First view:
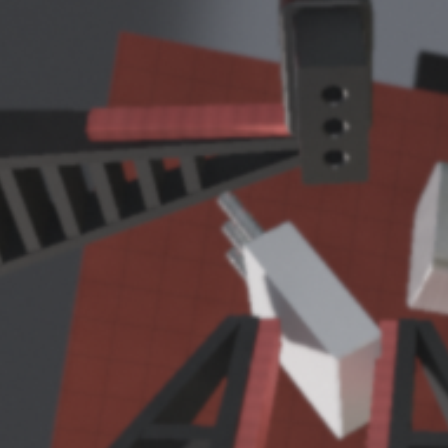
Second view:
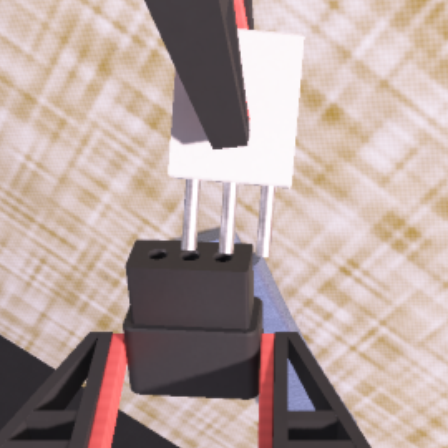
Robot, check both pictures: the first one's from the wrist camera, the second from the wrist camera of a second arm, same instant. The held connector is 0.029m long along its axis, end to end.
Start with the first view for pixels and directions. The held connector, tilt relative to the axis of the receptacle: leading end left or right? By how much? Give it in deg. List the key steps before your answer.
Leading end at [230, 225]
20 mm back along its center line: [318, 335]
If it were straight, that would be at [234, 351]
The difference has a component of 84.0 px right
At about 8.86 px/mm, that's 84.0 / 8.86 = 9.5 mm
Its back end leans asin(9.5 / 20) = 28° that way, so its leading end points left
Answer: Left, 28°
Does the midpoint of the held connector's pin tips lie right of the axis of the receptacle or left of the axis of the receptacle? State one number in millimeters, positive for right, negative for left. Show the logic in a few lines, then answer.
Leading end at [230, 225], receptacle at [334, 127]
Gap along the axis ≈ 8.6 mm
Pushed straight in, it lands at [228, 177]
Its miss has a component of 109.1 px left
Scale that way ≈ 8.06 px/mm
Offset = 109.1 / 8.06 = 13.5 mm
Answer: -13.5
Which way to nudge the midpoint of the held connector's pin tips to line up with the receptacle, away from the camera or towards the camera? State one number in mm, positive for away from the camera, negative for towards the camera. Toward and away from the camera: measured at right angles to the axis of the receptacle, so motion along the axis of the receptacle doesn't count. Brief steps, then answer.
The first view: leading end at [230, 225], receptacle at [334, 127]
The second view: leading end at [225, 253], receptacle at [190, 255]
Let g be the gap along the axis, d the offset away from the first view's camera, and s the offset to the right in the first view
s ≈ -13.5 mm
In the first view it looks 10.5 mm out along the axis: 0.65 g + 0.75 d + 0.05 s = 10.5
In the second view it looks 0.0 mm out along the axis: 0.86 g - 0.09 d + 0.5 s = 0.0
Solving: g = 8.6 mm, d = 7.4 mm
Answer: -7.4
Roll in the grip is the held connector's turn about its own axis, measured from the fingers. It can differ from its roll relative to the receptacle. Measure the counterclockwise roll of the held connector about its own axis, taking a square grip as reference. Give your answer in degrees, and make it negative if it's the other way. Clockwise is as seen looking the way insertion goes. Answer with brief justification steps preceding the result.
Across its leading end, its midline runs from [223, 228] to [236, 222]
Square in the fingers, that would run from [223, 229] to [236, 222]
So it's rolled about 2° clockwise
Answer: -2
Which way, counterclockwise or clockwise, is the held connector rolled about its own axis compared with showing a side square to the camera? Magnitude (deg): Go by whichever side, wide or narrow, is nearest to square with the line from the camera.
Clockwise, 19°
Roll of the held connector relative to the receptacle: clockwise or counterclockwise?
Counterclockwise
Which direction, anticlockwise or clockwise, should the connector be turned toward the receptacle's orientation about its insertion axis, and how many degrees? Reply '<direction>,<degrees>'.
clockwise,2
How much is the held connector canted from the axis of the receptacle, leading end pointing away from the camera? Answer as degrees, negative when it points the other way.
-3
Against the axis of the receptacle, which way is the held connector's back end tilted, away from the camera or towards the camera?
Away
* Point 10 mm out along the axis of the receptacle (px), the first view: [340, 183]
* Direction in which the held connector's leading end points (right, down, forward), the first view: [-0.59, -0.68, 0.44]
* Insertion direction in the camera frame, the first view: [-0.14, -0.77, 0.62]
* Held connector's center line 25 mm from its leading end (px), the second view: [240, 64]
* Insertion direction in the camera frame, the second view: [-0.01, 0.81, 0.59]
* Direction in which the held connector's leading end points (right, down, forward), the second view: [-0.09, 0.99, 0.14]
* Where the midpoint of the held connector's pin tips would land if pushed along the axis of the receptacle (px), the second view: [227, 305]
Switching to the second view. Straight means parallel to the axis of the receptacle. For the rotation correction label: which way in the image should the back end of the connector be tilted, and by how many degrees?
Left, 7°
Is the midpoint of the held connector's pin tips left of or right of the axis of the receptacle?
Right
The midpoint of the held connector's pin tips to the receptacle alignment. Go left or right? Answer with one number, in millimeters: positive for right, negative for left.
-5.1
